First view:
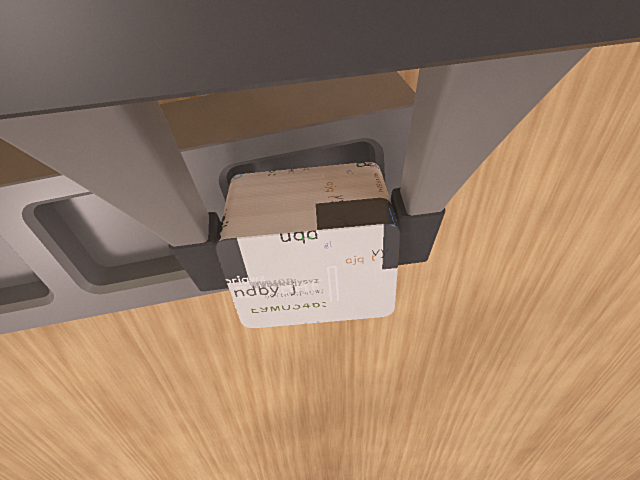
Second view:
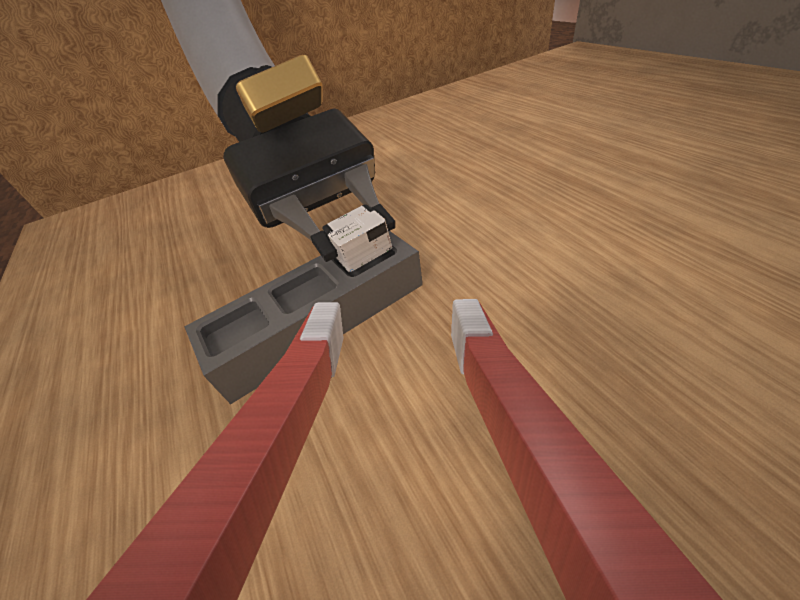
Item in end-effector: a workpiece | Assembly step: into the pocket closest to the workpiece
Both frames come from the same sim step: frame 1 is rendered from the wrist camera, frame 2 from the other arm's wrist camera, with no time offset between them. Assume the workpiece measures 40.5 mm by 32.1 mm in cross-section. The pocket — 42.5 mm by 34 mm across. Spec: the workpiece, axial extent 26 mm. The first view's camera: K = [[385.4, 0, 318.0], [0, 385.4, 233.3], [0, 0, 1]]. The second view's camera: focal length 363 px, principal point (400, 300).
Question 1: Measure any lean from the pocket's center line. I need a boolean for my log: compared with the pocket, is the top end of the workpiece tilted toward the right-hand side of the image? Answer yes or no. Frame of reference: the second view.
no

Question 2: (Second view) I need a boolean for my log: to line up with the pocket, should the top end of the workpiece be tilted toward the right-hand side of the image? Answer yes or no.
yes

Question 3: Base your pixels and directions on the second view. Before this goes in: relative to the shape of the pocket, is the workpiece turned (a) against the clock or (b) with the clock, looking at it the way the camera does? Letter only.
b

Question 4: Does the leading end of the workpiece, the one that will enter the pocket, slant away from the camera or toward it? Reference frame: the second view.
away

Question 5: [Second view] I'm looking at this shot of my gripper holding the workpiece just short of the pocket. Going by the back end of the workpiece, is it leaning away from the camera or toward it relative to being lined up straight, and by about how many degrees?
Toward the camera, 2°

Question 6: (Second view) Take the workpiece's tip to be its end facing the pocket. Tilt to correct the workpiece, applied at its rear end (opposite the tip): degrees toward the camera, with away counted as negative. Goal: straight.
-2°
